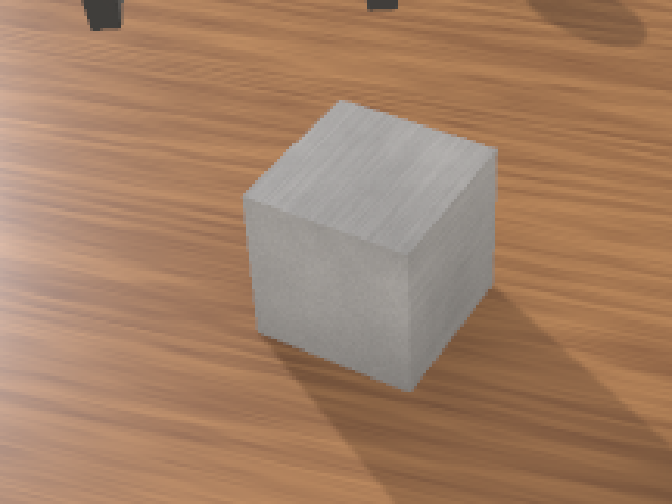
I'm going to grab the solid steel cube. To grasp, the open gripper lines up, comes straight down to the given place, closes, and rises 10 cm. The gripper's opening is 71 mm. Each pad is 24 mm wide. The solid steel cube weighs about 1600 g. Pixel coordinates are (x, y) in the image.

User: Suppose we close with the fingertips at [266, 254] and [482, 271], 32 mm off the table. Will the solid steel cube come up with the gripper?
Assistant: No
